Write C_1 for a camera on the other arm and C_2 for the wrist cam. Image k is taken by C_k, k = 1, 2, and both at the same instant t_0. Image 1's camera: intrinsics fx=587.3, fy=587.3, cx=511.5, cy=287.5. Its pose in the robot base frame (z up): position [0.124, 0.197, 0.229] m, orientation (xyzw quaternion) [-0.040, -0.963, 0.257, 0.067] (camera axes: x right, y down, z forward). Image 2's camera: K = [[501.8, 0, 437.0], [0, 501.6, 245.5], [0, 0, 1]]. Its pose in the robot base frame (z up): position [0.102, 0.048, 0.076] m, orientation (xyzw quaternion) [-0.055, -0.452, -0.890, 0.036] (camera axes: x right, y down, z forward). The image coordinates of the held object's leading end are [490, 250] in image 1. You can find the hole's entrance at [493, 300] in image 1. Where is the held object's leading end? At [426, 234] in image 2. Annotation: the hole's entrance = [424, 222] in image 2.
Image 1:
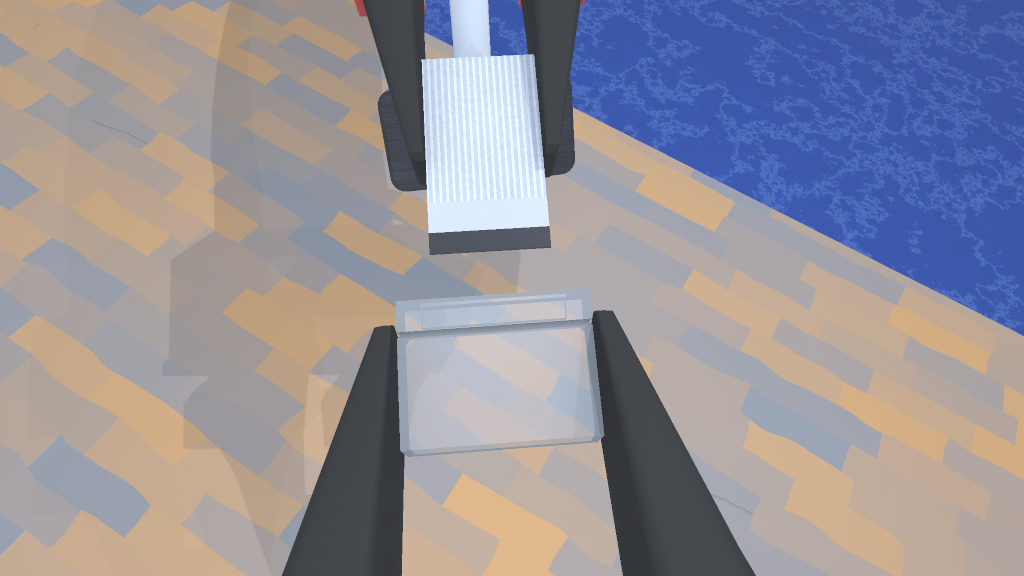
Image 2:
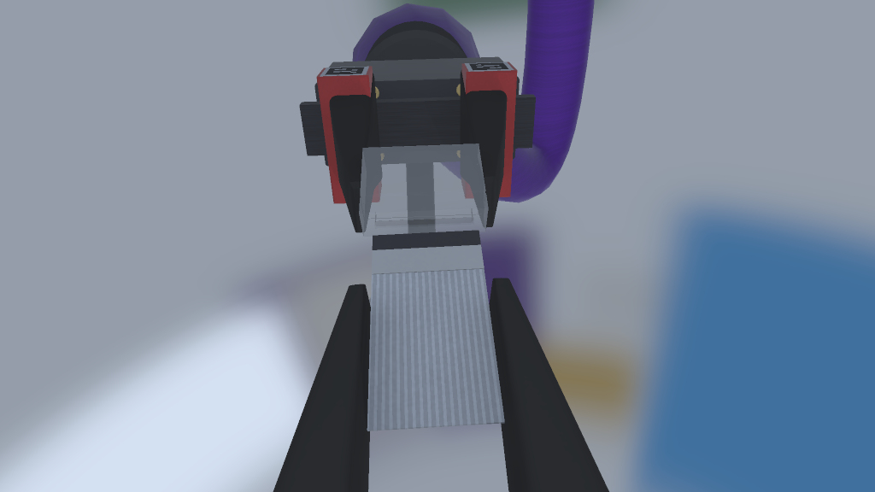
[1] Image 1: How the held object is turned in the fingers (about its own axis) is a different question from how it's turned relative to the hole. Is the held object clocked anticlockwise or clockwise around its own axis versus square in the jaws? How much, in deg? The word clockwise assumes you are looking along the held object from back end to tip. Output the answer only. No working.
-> 0°
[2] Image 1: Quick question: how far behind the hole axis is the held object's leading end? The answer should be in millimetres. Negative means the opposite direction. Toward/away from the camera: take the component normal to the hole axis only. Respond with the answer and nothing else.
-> 10.1
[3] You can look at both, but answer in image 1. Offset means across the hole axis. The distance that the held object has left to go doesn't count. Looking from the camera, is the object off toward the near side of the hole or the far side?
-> Far side
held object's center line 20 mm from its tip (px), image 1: [484, 152]
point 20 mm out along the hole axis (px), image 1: [485, 188]
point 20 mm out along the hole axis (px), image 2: [427, 292]
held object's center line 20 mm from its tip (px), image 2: [430, 315]
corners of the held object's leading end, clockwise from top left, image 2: [372, 235], [478, 230], [478, 233], [373, 238]
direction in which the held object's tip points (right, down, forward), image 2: [-0.06, -0.80, 0.60]
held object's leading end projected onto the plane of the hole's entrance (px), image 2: [424, 194]
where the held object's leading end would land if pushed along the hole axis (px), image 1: [494, 311]
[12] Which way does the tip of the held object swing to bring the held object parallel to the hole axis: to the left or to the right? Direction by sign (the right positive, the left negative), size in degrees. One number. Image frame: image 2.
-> 0
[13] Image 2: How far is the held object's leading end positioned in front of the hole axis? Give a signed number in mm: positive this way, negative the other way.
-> 10.1
